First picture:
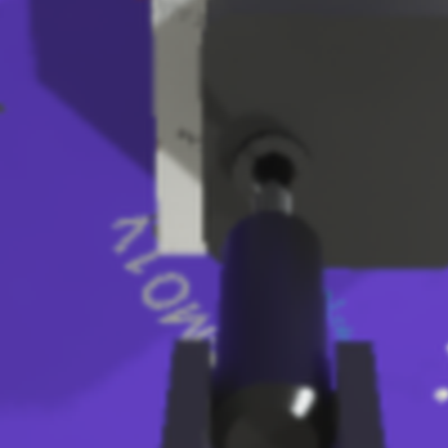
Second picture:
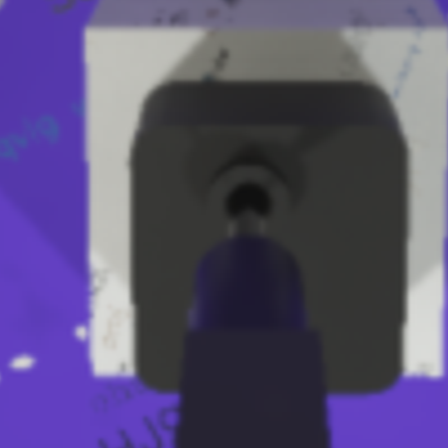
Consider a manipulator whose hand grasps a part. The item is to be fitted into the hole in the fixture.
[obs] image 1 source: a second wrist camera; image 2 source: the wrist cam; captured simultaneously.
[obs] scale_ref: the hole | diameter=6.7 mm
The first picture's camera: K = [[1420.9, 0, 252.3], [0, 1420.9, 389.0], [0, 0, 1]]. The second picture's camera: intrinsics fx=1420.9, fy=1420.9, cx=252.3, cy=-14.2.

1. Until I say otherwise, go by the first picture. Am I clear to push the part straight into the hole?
Yes. It's lined up and straight, so push it straight in.
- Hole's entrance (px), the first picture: (272, 173)
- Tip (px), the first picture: (272, 180)
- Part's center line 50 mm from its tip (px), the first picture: (272, 334)
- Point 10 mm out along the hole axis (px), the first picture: (272, 199)
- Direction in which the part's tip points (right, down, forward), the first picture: [0.01, -0.52, 0.86]
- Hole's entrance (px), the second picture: (248, 204)
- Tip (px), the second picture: (248, 210)
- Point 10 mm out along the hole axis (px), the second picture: (248, 228)
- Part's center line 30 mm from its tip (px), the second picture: (248, 294)
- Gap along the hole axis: 3 mm
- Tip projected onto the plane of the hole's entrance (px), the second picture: (248, 204)
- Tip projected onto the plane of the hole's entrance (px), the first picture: (272, 174)
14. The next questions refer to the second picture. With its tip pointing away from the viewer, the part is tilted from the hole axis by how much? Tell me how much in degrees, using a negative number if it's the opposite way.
0
